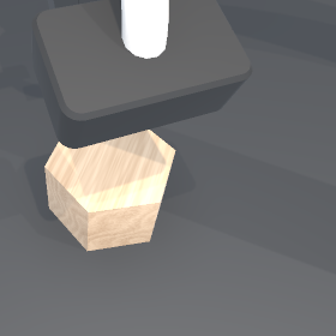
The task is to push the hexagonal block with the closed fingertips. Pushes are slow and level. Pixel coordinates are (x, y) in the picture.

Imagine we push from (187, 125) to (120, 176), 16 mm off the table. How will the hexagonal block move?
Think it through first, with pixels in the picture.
In the picture, it goes mostly left.
The center of mass is at (109, 180). Projected to the push's height, it's at (109, 185).
The push's line passes through the center of mass.
Pushing left, through the center of mass, slides it with almost no turn.
Answer: It slides along with almost no turn.
